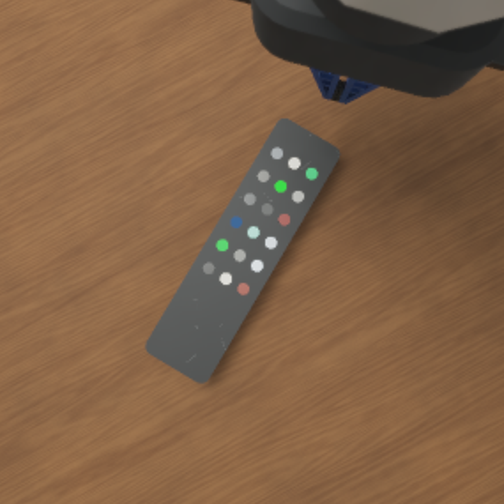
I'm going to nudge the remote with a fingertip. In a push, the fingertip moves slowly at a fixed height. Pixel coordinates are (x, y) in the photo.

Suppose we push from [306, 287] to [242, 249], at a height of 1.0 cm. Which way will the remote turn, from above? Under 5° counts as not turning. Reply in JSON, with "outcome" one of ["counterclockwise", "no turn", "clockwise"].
{"outcome": "no turn"}

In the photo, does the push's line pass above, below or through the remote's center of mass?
Through it

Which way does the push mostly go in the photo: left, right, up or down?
left
